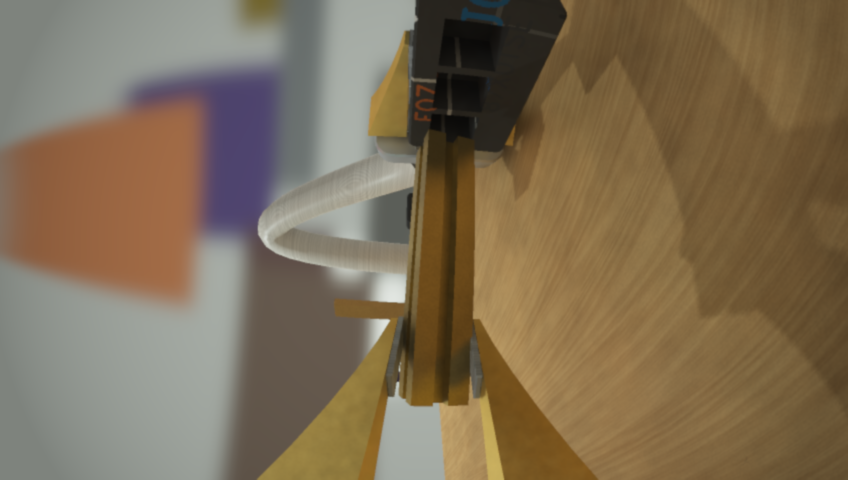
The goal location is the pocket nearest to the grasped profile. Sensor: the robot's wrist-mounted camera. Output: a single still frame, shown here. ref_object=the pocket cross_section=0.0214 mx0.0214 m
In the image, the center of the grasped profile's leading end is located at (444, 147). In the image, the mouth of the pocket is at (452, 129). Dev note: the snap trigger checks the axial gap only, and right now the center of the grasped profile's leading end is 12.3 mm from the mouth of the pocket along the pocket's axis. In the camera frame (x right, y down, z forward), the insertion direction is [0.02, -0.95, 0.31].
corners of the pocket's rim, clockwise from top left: (431, 113), (479, 117), (470, 144), (427, 141)
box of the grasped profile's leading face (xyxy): [416, 129, 474, 162]
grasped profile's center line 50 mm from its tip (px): (439, 257)
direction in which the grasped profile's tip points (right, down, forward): [0.06, -0.95, 0.31]
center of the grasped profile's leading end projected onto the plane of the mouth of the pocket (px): (444, 125)
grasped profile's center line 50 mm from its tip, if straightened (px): (444, 258)
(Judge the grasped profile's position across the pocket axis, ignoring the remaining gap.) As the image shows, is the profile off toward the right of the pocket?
No
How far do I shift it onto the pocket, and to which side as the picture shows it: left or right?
3.8 mm to the right
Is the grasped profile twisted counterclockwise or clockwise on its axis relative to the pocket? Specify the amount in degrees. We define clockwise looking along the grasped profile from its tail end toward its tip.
clockwise, 12°
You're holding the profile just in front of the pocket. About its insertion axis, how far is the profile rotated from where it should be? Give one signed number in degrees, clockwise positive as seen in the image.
+12°
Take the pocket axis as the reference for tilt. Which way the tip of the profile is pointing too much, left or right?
It points too much to the right.
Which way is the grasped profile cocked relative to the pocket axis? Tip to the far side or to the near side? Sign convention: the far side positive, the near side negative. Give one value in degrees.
0
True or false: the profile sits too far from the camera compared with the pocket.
False
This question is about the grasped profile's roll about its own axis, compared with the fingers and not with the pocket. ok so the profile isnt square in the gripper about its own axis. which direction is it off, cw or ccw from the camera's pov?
cw
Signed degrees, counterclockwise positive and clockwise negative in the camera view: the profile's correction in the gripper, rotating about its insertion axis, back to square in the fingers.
18°
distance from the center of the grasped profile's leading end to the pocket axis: 5.1 mm
